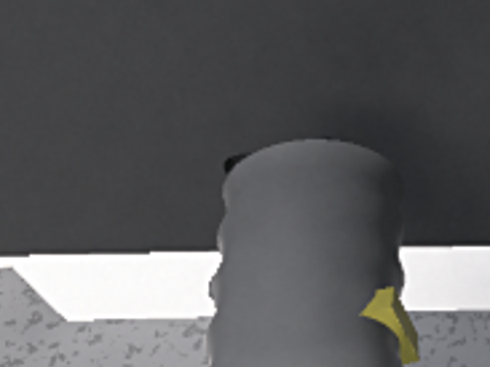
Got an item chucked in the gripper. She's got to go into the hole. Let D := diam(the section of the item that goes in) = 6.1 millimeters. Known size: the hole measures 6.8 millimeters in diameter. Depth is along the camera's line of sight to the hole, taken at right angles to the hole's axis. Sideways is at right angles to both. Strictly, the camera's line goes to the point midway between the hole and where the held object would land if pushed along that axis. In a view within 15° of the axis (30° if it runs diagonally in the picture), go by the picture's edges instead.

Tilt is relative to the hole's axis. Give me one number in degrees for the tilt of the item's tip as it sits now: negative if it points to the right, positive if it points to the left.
+11°
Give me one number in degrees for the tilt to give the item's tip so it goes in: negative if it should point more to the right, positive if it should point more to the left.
-11°
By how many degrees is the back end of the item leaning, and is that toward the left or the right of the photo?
11°, toward the right.
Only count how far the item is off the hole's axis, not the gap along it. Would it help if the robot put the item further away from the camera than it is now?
Yes
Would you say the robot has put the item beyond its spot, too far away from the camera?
No
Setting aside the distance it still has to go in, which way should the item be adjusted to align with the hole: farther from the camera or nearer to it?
Farther
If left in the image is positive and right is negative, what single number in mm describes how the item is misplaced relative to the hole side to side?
-5.3 mm
